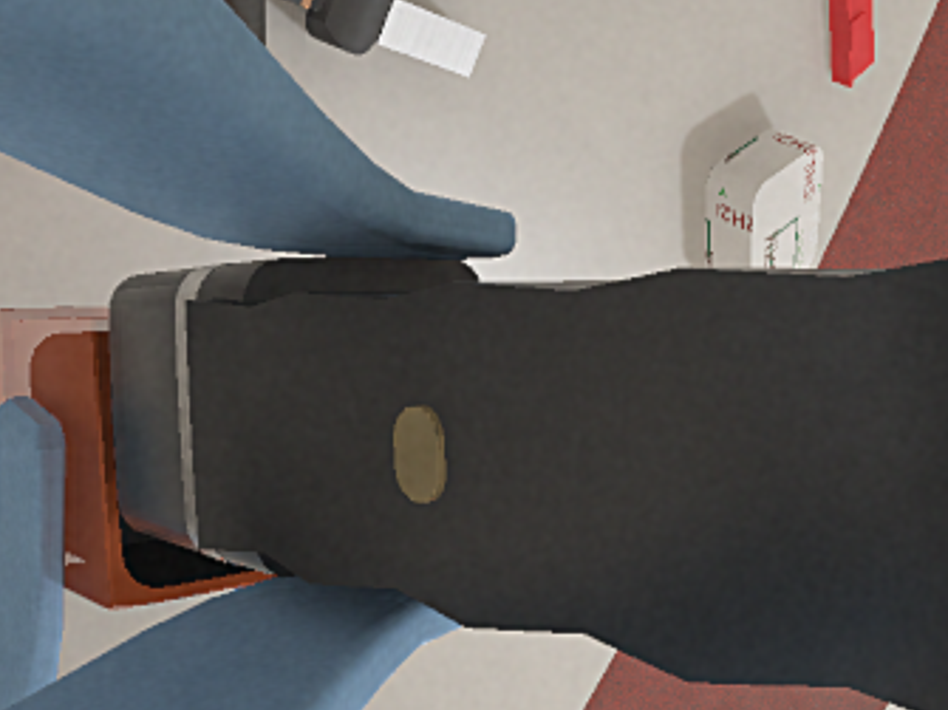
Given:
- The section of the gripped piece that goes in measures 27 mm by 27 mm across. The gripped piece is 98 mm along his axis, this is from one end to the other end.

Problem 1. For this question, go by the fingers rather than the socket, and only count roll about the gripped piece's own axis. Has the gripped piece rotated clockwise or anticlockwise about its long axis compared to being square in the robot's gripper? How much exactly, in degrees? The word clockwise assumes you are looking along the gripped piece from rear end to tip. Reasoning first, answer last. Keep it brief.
Across its tip, its midline runs from (214, 280) to (226, 514)
Square in the fingers, that would run from (218, 280) to (221, 515)
So it's rolled about 2° anticlockwise
Answer: Anticlockwise, 2°
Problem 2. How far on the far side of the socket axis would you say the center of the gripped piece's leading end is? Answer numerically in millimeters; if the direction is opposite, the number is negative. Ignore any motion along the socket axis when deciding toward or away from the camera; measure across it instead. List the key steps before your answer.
Tip at (219, 398), socket at (227, 453)
Gap along the axis ≈ 3.3 mm
Pushed straight in, it lands at (204, 397)
Its miss has a component of 28.9 px nearer to the camera
Scale that way ≈ 7.67 px/mm
Offset = 28.9 / 7.67 = 3.8 mm
Answer: -3.8
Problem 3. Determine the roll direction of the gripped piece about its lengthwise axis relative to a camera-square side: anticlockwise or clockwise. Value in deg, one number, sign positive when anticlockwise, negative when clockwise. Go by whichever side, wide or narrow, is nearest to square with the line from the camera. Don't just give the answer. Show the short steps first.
Across its tip, its midline runs from (214, 280) to (226, 514)
Square to the camera, that would run from (229, 281) to (211, 515)
So it's rolled about 8° anticlockwise
Answer: 8
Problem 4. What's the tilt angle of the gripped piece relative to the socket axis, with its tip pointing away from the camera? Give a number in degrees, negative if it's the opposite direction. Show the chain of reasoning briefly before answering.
Tip at (219, 398)
50 mm back along its center line: (562, 423)
If it were straight, that would be at (563, 422)
The difference has a component of 1.4 px nearer to the camera
At about 9.07 px/mm, that's 1.4 / 9.07 = 0.2 mm
Its rear end leans asin(0.2 / 50) = 0° that way
Answer: 0
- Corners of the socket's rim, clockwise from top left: (108, 332), (323, 323), (334, 555), (125, 594)
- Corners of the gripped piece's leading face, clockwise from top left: (107, 281), (311, 279), (320, 499), (121, 529)
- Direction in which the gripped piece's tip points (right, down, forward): [-0.70, 0.03, 0.71]
